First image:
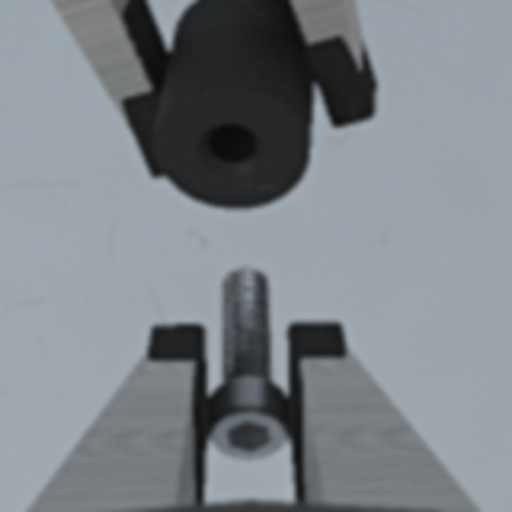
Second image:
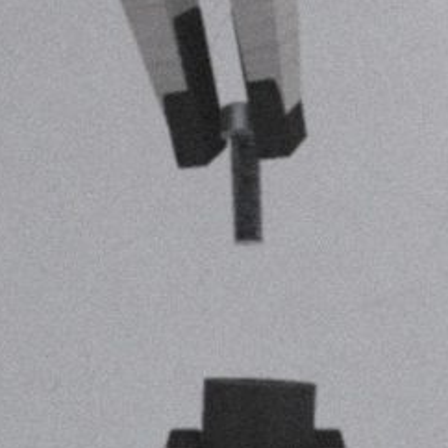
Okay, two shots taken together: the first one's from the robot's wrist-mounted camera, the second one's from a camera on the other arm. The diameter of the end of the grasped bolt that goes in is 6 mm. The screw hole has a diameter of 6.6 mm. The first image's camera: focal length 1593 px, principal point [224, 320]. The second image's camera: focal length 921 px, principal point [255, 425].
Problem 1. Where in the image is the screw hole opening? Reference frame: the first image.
[231, 150]
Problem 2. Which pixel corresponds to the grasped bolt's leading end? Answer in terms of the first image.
[245, 283]
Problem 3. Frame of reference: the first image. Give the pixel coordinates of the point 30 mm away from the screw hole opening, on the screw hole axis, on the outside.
[211, 305]
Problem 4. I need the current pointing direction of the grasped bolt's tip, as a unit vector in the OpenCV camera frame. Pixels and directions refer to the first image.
[0.00, -0.71, 0.71]
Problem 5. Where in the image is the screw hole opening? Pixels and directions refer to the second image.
[260, 381]
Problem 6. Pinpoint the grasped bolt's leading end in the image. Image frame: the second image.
[248, 244]
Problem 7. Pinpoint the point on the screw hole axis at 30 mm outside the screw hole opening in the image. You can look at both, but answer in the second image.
[268, 218]
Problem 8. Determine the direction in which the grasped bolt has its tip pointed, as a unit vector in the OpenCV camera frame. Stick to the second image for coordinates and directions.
[0.03, 1.00, 0.08]
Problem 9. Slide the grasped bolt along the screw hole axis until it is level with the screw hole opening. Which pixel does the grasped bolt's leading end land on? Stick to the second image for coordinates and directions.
[242, 380]
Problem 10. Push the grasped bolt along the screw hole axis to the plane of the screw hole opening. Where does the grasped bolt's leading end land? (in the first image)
[260, 154]
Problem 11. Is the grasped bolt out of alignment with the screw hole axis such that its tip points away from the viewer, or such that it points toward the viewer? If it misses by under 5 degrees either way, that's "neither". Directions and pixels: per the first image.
neither
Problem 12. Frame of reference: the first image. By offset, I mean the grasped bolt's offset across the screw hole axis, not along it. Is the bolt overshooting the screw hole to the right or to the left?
right
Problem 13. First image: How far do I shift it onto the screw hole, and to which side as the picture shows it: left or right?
3.8 mm to the left
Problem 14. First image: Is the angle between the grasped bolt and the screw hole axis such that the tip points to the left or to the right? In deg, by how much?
left, 5 degrees
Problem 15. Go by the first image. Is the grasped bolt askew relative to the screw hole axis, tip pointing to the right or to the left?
left
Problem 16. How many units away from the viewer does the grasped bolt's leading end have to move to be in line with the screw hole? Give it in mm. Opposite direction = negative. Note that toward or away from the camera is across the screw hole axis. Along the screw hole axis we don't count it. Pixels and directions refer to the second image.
-1.8
